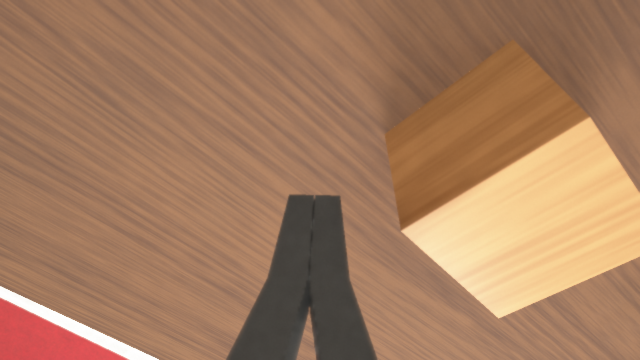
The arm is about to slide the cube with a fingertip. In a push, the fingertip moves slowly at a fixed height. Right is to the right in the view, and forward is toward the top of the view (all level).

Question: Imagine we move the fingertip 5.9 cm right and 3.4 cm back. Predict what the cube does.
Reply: It slides, and turns counterclockwise by about 15° (seen from above).
